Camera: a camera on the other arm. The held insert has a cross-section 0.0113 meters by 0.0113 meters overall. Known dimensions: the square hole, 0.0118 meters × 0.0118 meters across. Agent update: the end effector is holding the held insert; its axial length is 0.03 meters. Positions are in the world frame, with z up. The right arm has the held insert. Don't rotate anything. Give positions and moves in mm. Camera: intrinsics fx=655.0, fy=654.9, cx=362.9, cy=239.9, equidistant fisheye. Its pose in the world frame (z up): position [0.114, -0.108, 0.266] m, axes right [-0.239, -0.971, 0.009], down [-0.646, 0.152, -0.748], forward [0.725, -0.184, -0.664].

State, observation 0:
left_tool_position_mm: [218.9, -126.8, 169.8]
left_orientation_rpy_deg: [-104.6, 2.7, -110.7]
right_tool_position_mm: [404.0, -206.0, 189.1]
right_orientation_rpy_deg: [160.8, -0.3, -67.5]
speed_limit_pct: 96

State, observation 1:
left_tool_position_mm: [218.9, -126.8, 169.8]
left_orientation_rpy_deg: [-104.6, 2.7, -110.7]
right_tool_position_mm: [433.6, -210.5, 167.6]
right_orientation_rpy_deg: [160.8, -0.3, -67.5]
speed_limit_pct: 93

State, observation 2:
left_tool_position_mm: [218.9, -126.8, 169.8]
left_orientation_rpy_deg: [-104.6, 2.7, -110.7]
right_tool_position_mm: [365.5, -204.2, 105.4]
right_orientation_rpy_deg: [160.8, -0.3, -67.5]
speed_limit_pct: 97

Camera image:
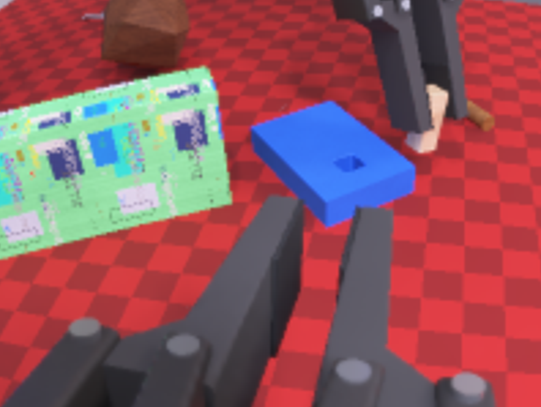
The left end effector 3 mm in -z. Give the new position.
[218.9, -126.8, 166.8]
